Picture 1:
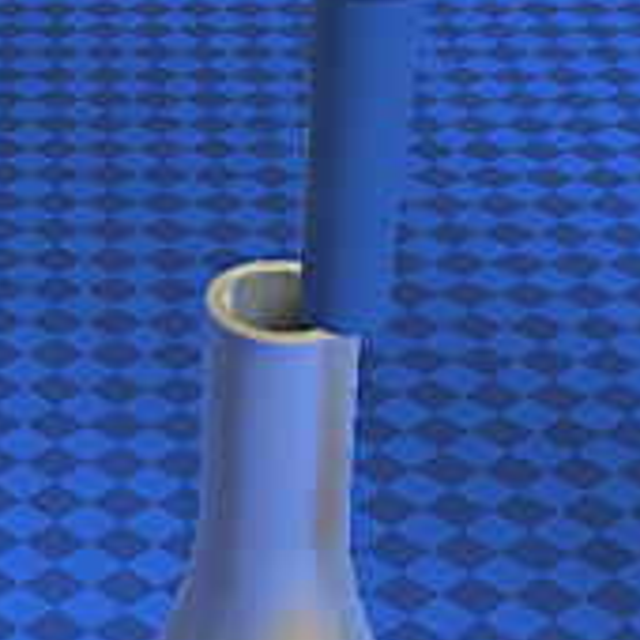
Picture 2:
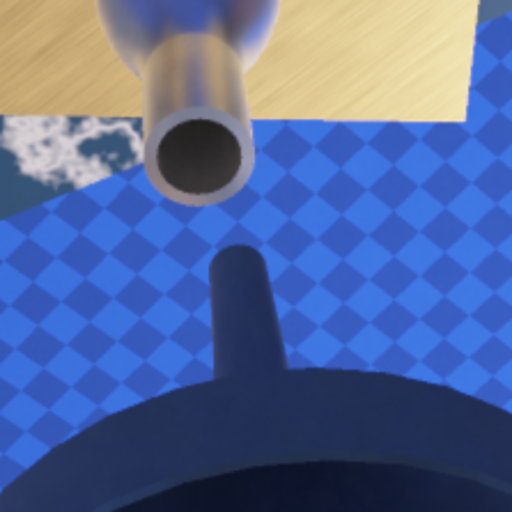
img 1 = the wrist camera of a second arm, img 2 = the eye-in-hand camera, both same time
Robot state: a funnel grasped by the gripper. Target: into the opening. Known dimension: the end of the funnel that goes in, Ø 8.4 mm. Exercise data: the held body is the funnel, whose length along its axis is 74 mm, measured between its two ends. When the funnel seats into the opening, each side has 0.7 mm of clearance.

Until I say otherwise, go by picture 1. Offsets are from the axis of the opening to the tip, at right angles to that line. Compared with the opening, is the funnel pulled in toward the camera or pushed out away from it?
Pulled in

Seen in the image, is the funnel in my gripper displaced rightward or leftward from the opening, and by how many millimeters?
Rightward, 4.9 mm

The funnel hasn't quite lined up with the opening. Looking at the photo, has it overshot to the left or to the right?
It has overshot to the right.

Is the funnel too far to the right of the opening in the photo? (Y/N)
Y
